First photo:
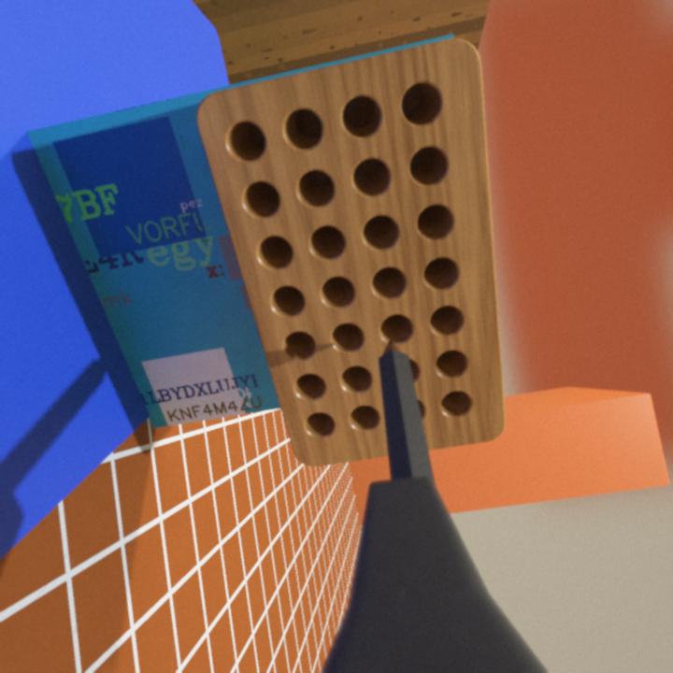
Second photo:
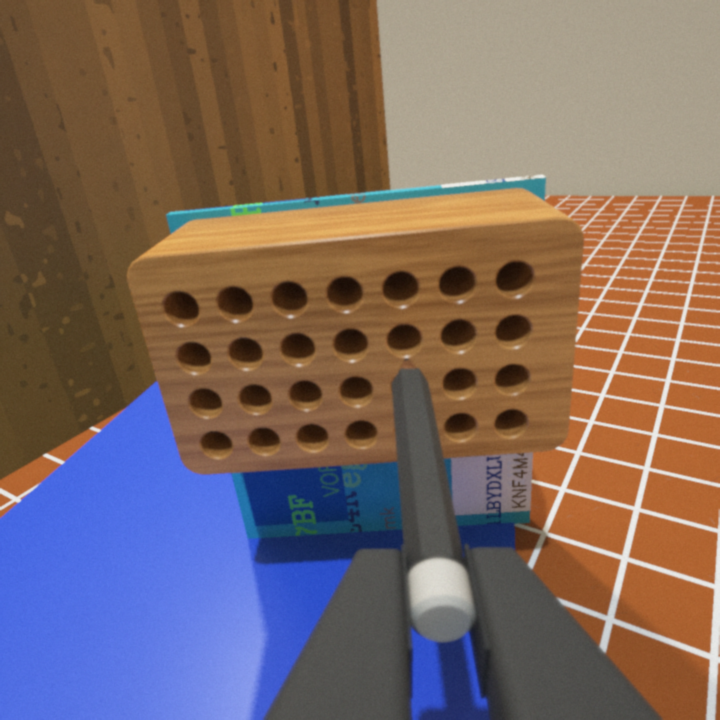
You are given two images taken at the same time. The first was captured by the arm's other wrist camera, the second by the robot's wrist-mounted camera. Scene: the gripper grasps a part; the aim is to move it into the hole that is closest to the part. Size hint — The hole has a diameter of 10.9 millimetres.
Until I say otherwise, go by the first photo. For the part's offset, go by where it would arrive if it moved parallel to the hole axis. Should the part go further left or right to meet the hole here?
right
